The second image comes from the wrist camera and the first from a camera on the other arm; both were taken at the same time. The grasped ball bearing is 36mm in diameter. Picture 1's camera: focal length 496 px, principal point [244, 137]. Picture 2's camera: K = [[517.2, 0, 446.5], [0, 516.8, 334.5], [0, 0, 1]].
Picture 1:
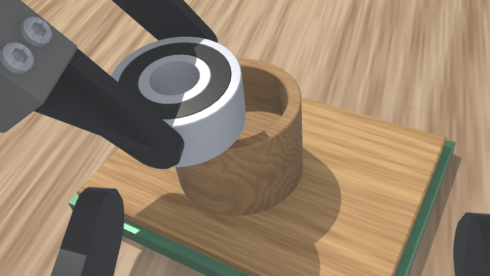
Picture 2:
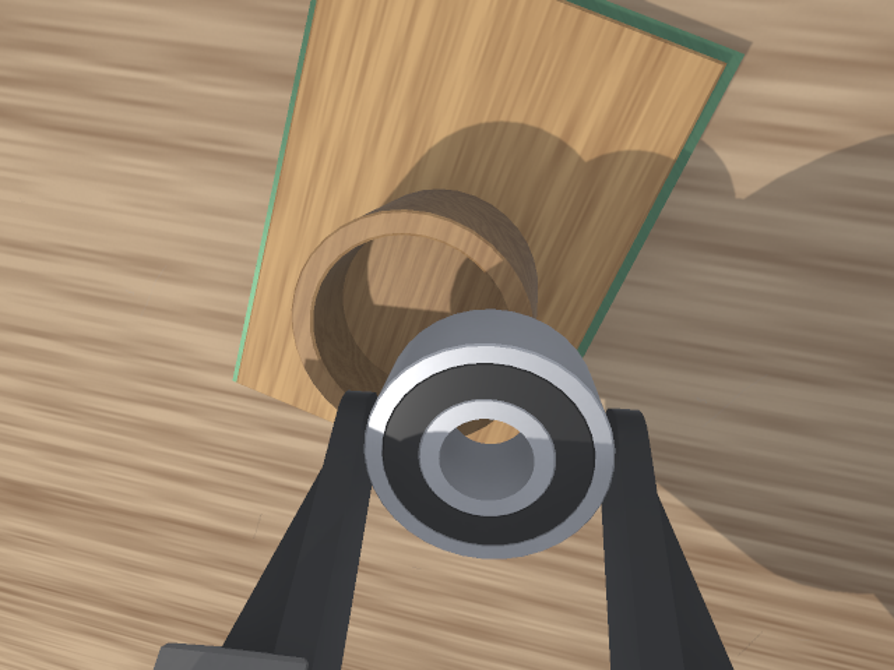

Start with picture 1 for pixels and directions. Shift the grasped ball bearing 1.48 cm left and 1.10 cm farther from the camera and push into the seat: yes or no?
No. That move goes the wrong way. Swing the grasped ball bearing's tail end 5 degrees farther from the camera, pivoting on its leading end. Move the grasped ball bearing 1.48 cm right and 1.10 cm farther from the camera. Then guide it straight in.
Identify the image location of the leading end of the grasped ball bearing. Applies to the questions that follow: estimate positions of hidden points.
[184, 118]
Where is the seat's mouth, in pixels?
[230, 99]
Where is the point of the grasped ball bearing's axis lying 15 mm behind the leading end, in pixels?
[175, 79]
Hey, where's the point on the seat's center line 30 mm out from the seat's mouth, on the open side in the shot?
[217, 15]
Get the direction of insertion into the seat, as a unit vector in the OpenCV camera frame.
[0.10, 0.71, 0.69]
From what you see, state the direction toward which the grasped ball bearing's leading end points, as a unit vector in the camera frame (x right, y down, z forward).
[0.07, 0.66, 0.75]
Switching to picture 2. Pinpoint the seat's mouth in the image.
[408, 337]
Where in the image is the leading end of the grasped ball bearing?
[489, 409]
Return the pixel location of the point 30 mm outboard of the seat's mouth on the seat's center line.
[350, 425]
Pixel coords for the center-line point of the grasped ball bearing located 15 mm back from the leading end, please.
[486, 458]
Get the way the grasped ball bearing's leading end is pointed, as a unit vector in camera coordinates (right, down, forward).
[0.10, -0.34, 0.94]
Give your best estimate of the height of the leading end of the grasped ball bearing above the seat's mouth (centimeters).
0.53 cm
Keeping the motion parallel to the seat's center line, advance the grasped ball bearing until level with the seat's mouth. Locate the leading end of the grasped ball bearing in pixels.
[492, 394]
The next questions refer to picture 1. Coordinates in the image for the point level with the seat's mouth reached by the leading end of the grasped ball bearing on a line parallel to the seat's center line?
[187, 131]
